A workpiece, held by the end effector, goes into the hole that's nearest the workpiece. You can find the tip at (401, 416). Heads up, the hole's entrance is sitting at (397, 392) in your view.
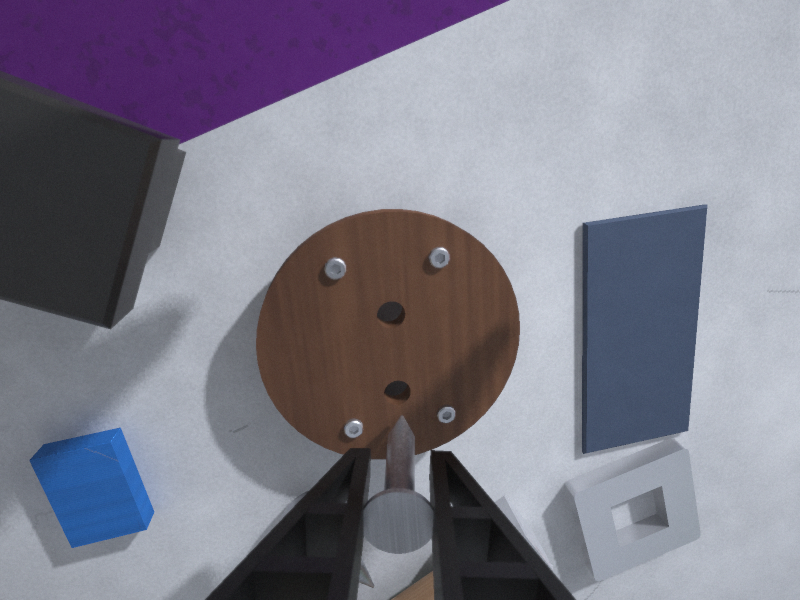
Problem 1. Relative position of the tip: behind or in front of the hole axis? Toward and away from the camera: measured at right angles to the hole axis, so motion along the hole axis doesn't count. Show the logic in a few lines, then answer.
Tip at (401, 416), hole at (397, 392)
Gap along the axis ≈ 2.3 mm
Pushed straight in, it lands at (400, 411)
Its miss has a component of 18.8 px away from the viewer
Scale that way ≈ 3.79 px/mm
Offset = 18.8 / 3.79 = 5.0 mm
So: Behind
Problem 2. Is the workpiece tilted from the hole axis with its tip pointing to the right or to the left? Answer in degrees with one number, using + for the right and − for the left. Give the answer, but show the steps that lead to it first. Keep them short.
Tip at (401, 416)
30 mm back along its center line: (398, 510)
If it were straight, that would be at (430, 508)
The difference has a component of 30.9 px to the left
At about 5.89 px/mm, that's 30.9 / 5.89 = 5.2 mm
Its back end leans asin(5.2 / 30) = 10° that way, so its tip points to the right
So: 10
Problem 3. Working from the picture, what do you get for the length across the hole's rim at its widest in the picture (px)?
27
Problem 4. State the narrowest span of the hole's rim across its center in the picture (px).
24
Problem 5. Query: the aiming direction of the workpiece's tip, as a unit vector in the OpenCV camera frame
[0.00, -0.31, 0.95]
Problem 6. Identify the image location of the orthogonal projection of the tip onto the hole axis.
(399, 397)
